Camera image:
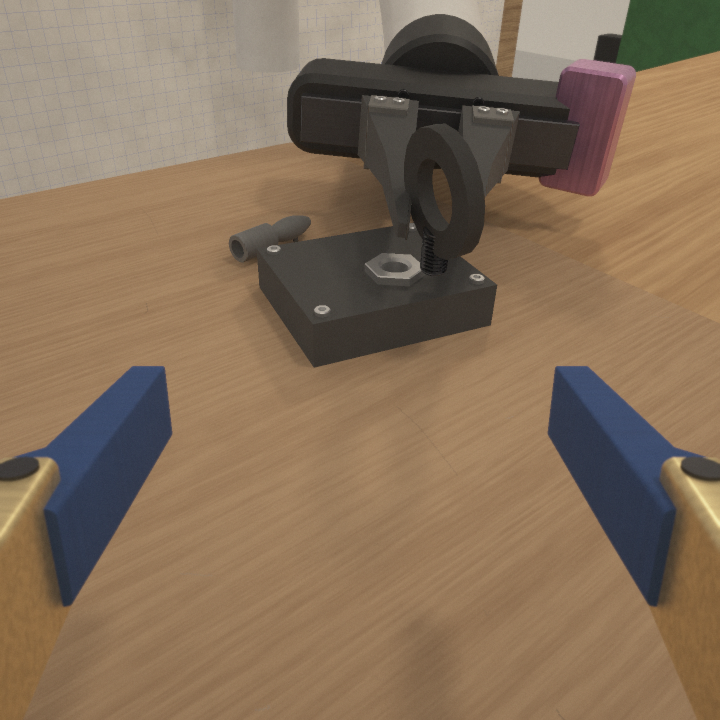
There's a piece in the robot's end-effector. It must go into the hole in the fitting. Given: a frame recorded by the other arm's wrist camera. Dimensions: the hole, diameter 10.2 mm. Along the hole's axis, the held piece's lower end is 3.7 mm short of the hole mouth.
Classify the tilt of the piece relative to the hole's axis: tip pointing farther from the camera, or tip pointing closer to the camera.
Farther

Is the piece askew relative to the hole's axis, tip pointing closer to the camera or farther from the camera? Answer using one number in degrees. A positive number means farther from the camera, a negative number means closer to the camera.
13

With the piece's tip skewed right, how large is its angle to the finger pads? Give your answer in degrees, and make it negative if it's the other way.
3

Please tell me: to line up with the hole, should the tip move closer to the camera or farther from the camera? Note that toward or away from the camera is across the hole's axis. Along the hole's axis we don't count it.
Farther

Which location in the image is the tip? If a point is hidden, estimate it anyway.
(433, 268)

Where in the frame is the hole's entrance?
(395, 264)

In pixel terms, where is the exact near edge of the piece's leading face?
(432, 276)

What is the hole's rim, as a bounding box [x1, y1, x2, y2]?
[381, 258, 408, 271]

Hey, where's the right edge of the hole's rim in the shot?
(408, 265)

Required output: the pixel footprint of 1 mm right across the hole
2.7

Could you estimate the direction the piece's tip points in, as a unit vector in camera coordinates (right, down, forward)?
[-0.01, 0.68, 0.73]

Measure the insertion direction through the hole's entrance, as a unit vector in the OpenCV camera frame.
[-0.02, 0.82, 0.57]

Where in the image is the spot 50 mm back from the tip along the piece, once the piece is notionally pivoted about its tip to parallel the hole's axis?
(447, 124)

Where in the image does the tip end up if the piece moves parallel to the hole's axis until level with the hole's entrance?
(432, 277)

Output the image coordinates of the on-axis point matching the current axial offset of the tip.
(395, 255)
